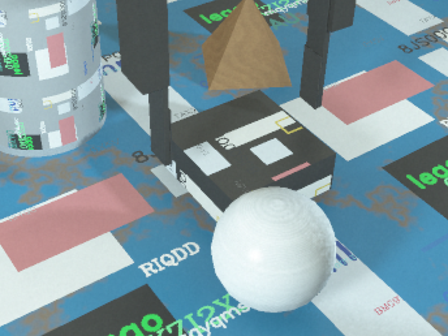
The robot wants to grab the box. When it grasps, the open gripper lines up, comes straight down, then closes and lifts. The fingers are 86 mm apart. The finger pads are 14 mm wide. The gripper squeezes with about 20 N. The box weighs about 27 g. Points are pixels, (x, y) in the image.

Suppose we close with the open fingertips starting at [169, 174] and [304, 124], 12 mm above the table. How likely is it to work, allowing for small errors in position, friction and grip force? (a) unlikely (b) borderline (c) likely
c
